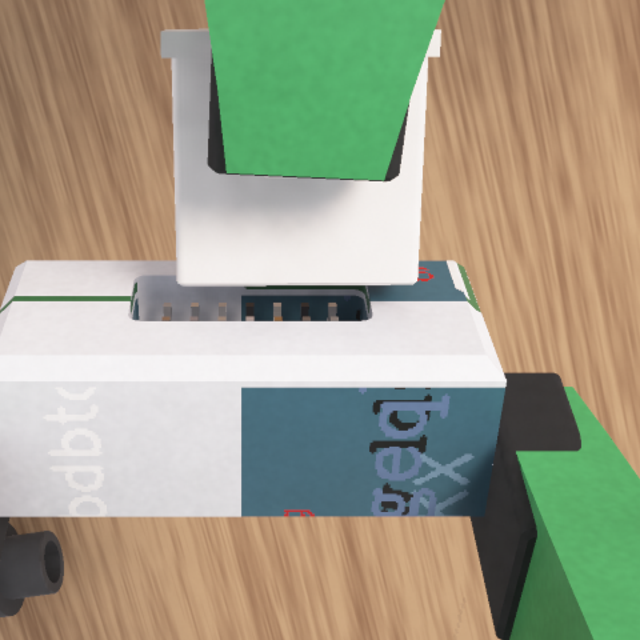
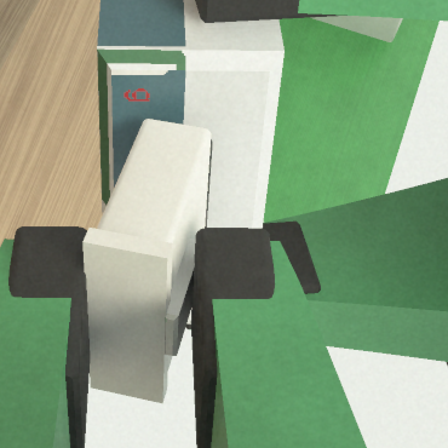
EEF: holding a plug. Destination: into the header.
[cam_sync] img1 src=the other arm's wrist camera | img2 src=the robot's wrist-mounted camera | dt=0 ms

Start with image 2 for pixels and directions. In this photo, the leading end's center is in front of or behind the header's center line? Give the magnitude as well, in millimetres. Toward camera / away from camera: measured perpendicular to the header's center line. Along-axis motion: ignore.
4.0 mm in front

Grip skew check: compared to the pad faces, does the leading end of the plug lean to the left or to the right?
right

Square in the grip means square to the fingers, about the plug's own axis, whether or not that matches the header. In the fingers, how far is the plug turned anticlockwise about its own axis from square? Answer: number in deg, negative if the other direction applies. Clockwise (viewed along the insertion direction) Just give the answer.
0
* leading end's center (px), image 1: [295, 275]
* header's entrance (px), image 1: [250, 297]
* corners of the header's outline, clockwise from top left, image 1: [134, 275], [364, 275], [374, 321], [126, 321]
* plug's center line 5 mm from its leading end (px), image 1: [296, 219]
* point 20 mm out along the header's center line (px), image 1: [251, 76]
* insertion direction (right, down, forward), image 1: [0.00, 0.84, 0.55]
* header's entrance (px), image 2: [173, 206]
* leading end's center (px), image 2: [174, 193]
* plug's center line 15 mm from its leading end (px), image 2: [140, 287]
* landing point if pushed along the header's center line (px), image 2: [174, 181]
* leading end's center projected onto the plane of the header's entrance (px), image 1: [294, 297]

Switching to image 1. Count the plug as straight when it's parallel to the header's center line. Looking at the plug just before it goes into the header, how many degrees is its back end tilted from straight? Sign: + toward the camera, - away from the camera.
-15°
